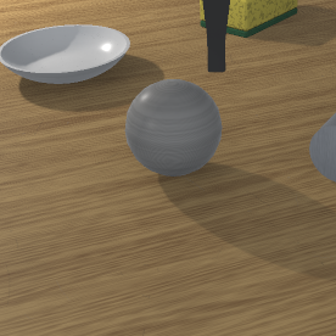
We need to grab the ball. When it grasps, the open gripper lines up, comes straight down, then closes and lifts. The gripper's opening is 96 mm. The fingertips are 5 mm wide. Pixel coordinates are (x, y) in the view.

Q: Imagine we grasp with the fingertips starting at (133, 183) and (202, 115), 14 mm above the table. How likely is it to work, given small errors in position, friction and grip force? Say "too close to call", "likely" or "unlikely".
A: likely
